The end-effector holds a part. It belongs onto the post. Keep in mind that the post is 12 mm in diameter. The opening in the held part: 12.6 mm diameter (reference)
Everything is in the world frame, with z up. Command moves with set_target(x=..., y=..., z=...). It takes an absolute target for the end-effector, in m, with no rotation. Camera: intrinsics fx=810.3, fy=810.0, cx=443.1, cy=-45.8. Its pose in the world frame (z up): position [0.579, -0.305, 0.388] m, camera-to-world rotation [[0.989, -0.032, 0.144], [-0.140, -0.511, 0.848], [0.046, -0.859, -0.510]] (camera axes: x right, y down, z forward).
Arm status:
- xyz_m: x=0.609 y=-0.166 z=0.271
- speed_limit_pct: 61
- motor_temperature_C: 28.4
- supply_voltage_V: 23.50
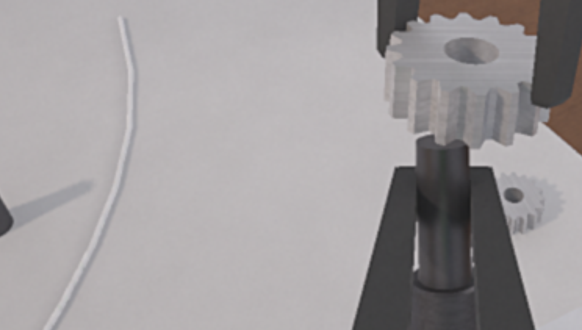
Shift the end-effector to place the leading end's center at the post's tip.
set_target(x=0.602, y=-0.175, z=0.267)
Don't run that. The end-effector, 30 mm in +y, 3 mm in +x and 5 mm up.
set_target(x=0.612, y=-0.136, z=0.276)
